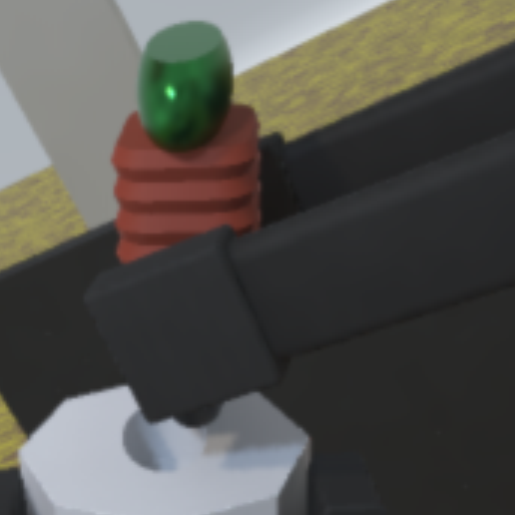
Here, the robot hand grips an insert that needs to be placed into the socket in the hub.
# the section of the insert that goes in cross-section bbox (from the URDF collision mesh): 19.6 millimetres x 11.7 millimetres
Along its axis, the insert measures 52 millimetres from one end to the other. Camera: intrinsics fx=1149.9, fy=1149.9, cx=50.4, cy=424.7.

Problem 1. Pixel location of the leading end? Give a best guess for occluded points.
(196, 407)
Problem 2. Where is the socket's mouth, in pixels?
(164, 435)
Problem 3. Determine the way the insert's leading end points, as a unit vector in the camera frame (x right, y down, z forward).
[0.09, 0.87, 0.48]
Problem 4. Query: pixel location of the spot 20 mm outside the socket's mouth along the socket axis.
(158, 306)
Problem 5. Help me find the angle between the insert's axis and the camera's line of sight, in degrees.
61°
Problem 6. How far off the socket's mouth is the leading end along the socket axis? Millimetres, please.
2.2 mm
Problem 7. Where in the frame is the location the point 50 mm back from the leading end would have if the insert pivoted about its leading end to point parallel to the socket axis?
(184, 52)
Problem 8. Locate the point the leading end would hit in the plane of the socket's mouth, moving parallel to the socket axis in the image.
(196, 420)
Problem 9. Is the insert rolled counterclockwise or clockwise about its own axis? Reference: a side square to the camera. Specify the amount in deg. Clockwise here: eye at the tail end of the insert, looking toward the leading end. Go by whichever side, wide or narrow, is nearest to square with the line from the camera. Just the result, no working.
Clockwise, 5°
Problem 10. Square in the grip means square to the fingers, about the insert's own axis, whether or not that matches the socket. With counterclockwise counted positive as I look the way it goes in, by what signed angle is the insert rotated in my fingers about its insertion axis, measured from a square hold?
7°
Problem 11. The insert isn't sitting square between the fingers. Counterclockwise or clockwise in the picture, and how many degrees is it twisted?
Counterclockwise, 7°
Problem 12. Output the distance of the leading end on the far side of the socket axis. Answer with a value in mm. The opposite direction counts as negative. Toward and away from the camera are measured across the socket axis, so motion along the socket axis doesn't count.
3.9
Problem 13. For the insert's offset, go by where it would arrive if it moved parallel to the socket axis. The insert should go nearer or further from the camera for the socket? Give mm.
Nearer, 3.9 mm.
